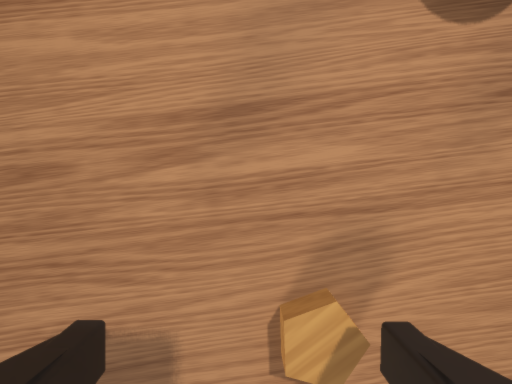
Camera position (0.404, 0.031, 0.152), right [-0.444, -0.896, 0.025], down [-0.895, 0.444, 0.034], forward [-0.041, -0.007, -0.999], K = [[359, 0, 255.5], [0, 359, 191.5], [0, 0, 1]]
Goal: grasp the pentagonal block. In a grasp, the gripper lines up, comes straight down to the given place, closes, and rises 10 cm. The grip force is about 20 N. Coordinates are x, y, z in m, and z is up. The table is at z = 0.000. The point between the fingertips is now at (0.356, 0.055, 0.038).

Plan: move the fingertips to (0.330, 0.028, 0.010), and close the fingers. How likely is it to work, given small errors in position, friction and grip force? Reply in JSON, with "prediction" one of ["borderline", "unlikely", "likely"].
{"prediction": "likely"}

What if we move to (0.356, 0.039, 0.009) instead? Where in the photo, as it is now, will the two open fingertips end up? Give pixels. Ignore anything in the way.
(170, 294) and (387, 296)

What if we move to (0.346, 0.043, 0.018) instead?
(169, 330) and (401, 332)

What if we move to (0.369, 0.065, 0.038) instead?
(59, 325) and (336, 326)

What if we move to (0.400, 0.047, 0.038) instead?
(64, 211) and (343, 214)
